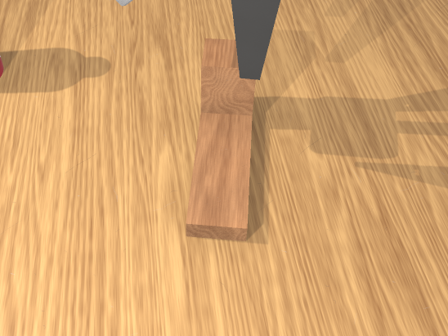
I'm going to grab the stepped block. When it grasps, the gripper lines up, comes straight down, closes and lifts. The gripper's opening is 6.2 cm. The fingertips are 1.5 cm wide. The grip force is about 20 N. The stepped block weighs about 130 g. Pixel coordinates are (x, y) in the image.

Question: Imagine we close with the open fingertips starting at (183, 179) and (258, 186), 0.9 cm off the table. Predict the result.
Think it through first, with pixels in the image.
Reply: Way in: clear.
The fingers overlap it by 0.7 cm from their tips.
Width at the pads: 4.6 cm
Once gripped, the pads press on it head-on.
Weight: about 130 g
Center of mass: (225, 120), 6.1 cm horizontally from the middle of where it's gripped
The pads can hold that.
Answer: It's held firmly, and lifts cleanly.
